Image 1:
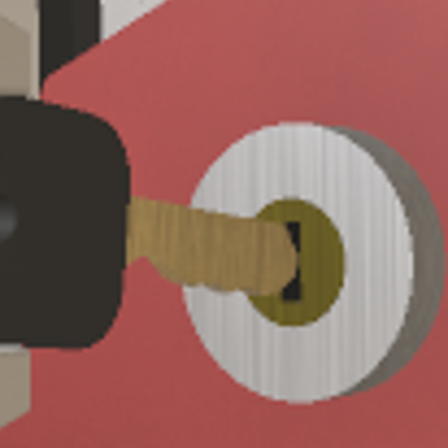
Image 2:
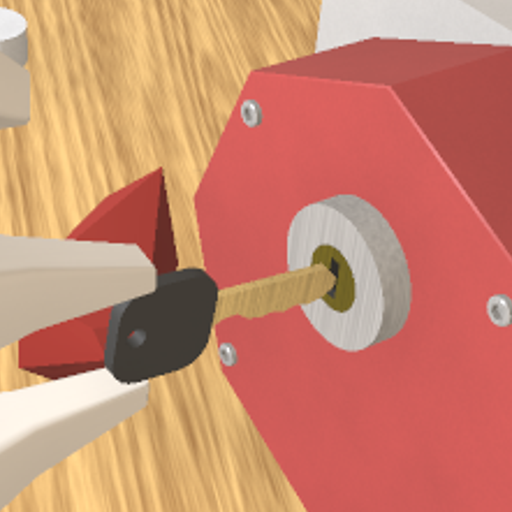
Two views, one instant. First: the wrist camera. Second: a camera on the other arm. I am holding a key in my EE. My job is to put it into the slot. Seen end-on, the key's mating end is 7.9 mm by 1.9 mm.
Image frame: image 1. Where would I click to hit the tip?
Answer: [289, 264]
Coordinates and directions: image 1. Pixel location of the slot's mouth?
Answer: [290, 262]
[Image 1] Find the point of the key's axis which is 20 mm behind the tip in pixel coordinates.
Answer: [176, 246]
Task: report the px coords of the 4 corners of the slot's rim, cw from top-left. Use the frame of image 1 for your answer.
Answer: [280, 222], [300, 222], [301, 302], [281, 302]
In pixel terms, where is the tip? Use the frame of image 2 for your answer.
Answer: [331, 279]
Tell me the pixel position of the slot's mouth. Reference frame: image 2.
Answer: [333, 278]
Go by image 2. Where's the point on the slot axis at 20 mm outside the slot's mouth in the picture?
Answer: [249, 309]
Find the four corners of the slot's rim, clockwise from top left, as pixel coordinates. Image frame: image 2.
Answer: [331, 257], [339, 264], [334, 299], [326, 292]
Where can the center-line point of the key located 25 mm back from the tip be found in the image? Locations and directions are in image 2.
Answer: [228, 307]
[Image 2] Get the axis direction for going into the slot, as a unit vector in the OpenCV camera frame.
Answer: [0.82, -0.32, 0.47]
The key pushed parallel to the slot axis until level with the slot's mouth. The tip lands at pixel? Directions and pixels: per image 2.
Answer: [332, 278]
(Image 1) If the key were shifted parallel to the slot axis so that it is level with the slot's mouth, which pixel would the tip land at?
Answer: [290, 263]
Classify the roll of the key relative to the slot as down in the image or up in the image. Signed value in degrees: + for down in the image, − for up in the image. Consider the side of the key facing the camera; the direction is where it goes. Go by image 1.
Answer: 1
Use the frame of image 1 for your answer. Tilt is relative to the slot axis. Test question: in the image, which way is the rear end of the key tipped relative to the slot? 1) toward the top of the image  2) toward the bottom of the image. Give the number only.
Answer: 1
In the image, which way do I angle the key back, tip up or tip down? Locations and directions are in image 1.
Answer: Tip up
